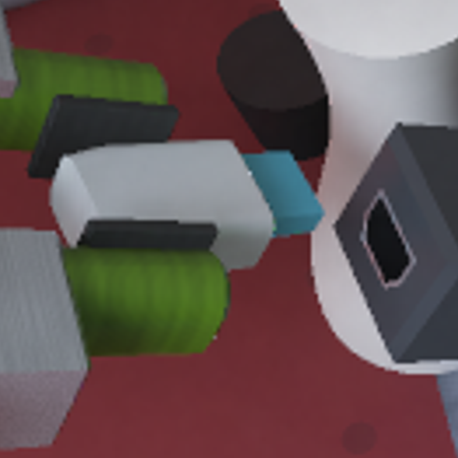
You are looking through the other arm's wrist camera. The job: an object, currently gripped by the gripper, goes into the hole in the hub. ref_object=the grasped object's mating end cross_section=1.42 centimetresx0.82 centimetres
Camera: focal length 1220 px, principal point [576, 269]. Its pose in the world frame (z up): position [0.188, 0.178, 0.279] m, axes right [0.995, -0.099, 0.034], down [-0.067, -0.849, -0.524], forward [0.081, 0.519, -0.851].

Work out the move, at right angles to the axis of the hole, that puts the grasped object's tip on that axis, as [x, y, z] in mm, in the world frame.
[6.4, -12.3, 3.1]
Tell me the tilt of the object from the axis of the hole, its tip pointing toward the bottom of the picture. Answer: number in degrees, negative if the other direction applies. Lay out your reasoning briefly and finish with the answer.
Tip at [299, 196]
30 mm back along its center line: [138, 213]
If it were straight, that would be at [130, 192]
The difference has a component of 20.9 px toward the bottom of the picture
At about 6.32 px/mm, that's 20.9 / 6.32 = 3.3 mm
Its rear end leans asin(3.3 / 30) = 6° that way, so its tip points toward the top of the picture
Answer: -6
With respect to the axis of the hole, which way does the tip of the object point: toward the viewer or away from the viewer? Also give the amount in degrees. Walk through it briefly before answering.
If it were straight, the object would be seen about 61° from end-on
It's seen about 56° from end-on
Its rear end leans 61 - 56 = 5° toward the viewer, so its tip points away from the viewer
Answer: Away, 5°
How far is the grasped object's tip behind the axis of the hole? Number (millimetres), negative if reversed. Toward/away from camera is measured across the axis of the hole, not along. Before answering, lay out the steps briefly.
Tip at [299, 196], hole at [385, 243]
Gap along the axis ≈ 10.3 mm
Pushed straight in, it lands at [350, 198]
Its miss has a component of 35.7 px away from the viewer
Scale that way ≈ 3.03 px/mm
Offset = 35.7 / 3.03 = 11.8 mm
Answer: 11.8
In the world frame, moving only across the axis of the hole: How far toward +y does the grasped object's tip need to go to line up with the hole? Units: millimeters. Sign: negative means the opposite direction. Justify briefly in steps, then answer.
Move toward the bottom of the picture ≈ 8.0 mm, along [-0.08, -0.83, -0.56]
Move away from the viewer ≈ -11.8 mm, along [-0.60, 0.48, -0.64]
y: 8.0 × -0.83 + -11.8 × 0.48 = -12.3 mm
Answer: -12.3
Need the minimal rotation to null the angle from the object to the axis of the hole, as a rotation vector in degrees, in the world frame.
[-4, -1, -7]
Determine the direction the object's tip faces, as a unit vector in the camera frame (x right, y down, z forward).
[0.69, -0.13, 0.72]
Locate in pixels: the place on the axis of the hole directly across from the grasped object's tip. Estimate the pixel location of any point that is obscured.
[333, 243]
